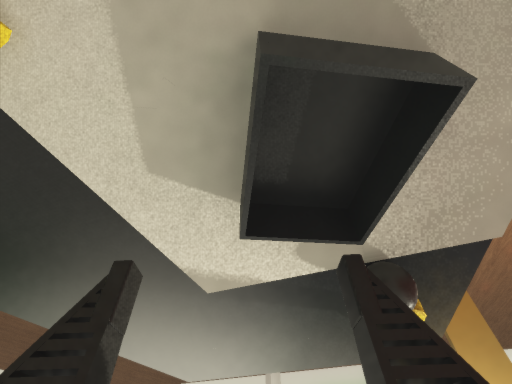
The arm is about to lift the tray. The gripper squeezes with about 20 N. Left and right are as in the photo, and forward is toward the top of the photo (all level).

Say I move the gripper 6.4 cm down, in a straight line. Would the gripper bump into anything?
No.

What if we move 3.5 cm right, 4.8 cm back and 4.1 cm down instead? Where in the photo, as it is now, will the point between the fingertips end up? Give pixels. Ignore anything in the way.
(293, 248)

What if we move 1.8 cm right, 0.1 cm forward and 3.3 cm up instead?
(288, 346)

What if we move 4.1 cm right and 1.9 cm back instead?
(322, 283)

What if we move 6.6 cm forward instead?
(228, 139)
